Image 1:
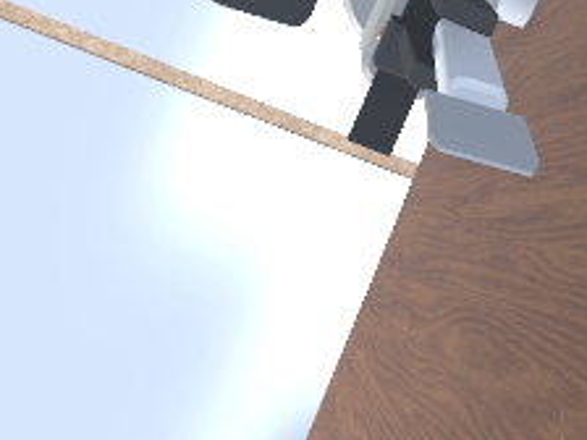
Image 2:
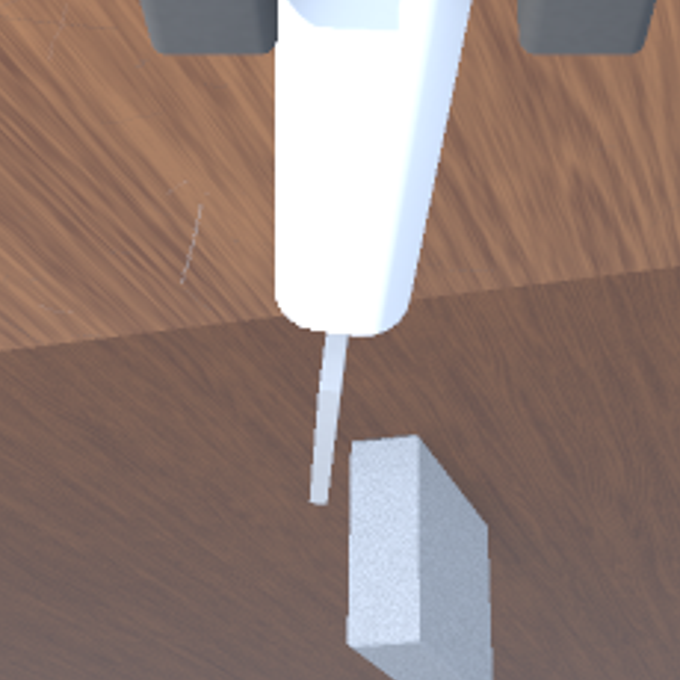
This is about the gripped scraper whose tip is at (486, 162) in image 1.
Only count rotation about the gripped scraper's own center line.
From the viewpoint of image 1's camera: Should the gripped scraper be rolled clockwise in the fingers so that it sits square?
yes
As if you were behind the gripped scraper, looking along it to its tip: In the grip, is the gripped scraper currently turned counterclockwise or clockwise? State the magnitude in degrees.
clockwise, 6°
